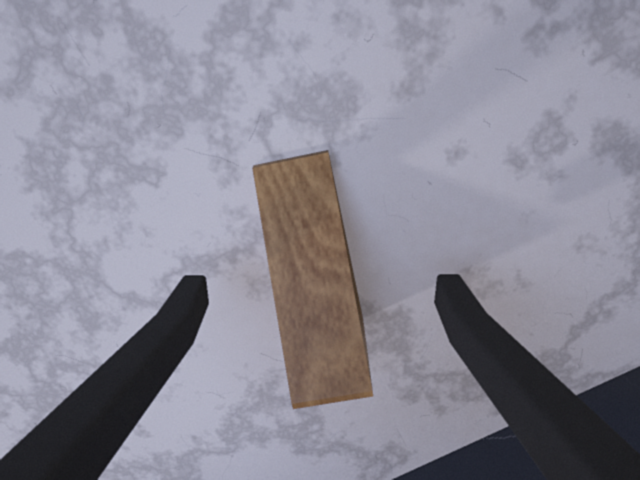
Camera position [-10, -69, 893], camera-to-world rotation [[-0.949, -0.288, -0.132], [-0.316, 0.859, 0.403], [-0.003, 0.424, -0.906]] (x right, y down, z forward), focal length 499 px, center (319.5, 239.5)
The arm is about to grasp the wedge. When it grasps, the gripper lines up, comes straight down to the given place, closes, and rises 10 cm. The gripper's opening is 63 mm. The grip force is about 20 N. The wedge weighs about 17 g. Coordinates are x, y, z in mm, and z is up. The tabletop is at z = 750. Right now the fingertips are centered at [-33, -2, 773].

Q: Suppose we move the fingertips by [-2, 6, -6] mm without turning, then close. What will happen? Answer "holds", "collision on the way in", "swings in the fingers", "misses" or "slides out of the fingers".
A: holds
